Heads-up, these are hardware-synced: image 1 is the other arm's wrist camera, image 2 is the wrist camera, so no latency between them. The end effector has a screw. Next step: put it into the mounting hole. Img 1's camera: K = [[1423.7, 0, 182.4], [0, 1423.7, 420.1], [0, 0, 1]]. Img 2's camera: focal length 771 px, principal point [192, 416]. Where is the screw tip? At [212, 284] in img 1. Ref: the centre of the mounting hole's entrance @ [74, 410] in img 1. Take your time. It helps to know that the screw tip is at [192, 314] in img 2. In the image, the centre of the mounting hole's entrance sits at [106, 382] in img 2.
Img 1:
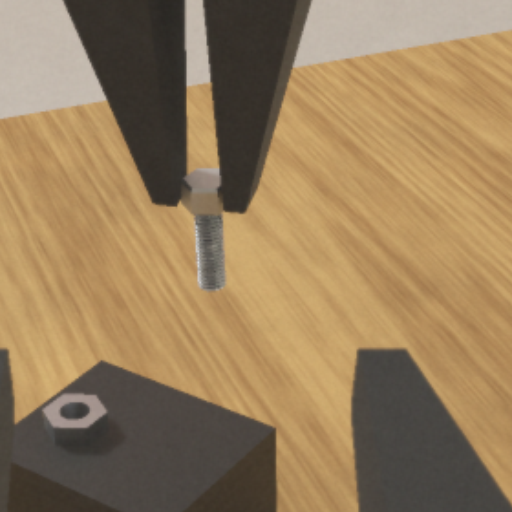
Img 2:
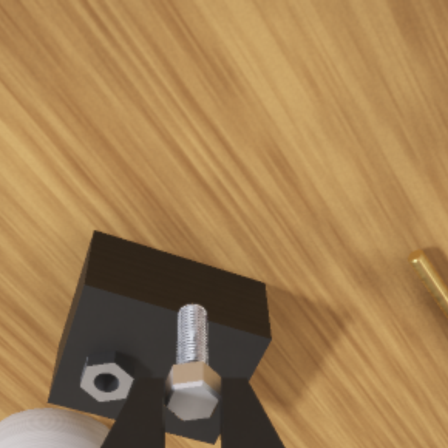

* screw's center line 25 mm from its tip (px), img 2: [192, 402]
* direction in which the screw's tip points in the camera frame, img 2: [0.00, -0.72, 0.69]
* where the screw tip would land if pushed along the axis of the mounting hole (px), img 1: [214, 342]
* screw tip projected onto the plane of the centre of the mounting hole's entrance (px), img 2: [192, 274]
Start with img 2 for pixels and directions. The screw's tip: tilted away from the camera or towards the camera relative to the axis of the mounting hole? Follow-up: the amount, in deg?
towards, 2°
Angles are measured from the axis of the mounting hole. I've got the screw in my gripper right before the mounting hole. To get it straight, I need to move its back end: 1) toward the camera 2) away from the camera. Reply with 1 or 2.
1
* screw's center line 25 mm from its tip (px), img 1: [206, 179]
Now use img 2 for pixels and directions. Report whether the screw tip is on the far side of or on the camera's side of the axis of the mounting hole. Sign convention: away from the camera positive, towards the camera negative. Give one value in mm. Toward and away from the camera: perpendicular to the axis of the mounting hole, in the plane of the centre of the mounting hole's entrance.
-33
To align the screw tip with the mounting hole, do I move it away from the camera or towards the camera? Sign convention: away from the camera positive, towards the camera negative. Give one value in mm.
33
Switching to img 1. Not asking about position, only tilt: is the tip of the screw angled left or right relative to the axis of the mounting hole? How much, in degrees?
right, 1°
